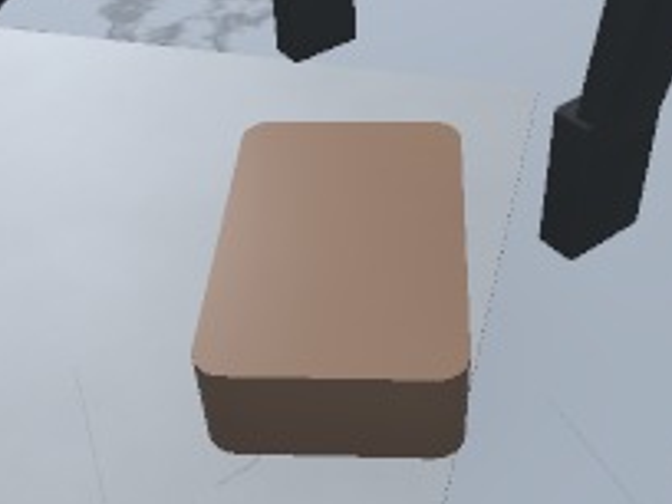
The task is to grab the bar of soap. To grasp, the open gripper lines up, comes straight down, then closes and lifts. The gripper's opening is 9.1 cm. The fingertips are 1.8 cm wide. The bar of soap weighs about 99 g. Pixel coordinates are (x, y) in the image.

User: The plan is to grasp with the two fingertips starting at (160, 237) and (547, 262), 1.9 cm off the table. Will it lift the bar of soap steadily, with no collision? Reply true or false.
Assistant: true
